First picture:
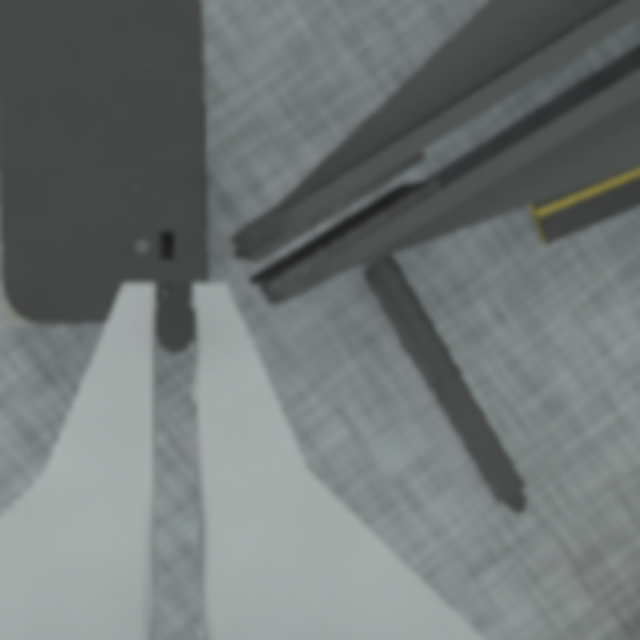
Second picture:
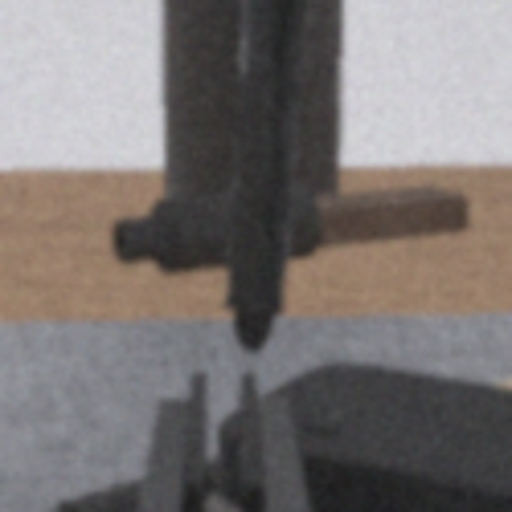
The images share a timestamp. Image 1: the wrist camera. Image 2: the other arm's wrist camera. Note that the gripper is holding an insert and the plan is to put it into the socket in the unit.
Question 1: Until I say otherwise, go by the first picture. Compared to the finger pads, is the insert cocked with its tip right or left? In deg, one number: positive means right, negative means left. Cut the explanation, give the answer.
0
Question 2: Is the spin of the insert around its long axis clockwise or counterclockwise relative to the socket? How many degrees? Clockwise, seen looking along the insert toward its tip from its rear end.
Can't tell exactly from this view: probably between 25 deg clockwise and 4 deg counterclockwise. I'd look again from closer, or from another side.
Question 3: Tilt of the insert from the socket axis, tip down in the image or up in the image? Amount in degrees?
down, 1 deg
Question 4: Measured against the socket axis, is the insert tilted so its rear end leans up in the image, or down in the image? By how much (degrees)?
up, 1 deg
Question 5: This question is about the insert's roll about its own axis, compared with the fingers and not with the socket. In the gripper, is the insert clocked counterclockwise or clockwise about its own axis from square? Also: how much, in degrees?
Hard to tell from this view: somewhere between 16 deg clockwise and 13 deg counterclockwise. I'd look again from closer, or from another side.
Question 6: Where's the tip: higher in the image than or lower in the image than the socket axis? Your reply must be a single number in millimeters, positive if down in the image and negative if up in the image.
8.4
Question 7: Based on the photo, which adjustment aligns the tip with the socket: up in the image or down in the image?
up
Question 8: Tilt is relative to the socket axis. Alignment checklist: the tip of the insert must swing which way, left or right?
left
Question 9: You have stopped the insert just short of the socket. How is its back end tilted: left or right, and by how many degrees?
Left, 4°
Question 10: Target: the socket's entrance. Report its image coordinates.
x=167, y=245
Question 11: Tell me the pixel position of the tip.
x=174, y=302
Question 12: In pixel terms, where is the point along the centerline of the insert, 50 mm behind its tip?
x=175, y=319
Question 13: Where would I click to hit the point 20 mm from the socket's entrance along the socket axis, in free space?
x=177, y=247
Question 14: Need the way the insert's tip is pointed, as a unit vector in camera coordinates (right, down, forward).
[-0.02, -0.11, 0.99]
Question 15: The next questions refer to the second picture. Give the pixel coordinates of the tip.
x=251, y=351
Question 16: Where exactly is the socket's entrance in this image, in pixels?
x=320, y=431
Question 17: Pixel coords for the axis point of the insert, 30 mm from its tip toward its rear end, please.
x=271, y=66
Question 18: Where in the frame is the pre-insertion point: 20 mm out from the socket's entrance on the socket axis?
x=325, y=248
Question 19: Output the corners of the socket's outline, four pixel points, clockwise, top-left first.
x=297, y=430, x=306, y=424, x=343, y=431, x=335, y=437
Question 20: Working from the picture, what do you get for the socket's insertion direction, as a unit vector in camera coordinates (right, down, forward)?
[0.00, 0.93, 0.36]
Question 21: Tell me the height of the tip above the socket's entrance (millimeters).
7.8 mm
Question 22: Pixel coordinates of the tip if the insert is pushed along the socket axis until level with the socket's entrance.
x=250, y=419
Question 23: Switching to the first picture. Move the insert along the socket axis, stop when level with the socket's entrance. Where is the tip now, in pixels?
x=171, y=300
